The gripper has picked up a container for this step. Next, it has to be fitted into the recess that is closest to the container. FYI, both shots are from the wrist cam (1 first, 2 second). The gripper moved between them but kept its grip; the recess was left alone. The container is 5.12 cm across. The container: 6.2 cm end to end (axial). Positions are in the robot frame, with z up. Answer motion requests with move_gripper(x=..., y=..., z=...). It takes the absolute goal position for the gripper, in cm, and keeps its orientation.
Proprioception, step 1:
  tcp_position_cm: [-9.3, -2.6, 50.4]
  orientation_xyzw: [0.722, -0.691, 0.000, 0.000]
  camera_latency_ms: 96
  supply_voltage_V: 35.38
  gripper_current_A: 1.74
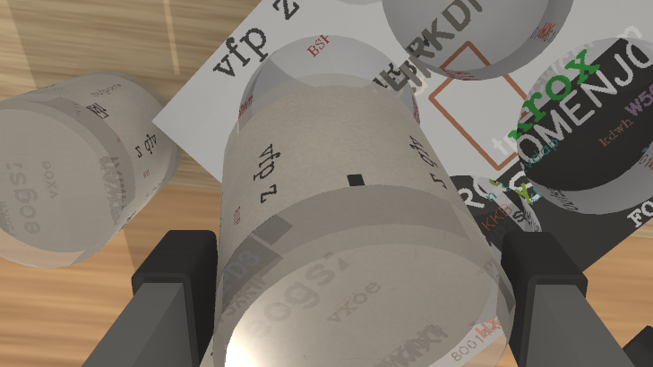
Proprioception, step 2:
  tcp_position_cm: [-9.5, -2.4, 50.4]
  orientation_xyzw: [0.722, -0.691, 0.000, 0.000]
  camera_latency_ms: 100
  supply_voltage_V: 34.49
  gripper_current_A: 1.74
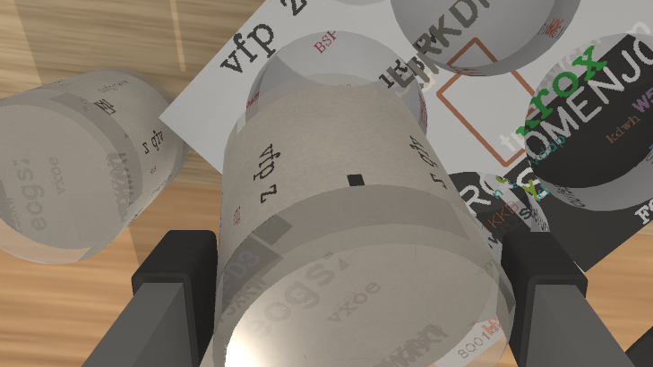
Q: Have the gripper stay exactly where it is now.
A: move_gripper(x=-9.5, y=-2.4, z=50.4)
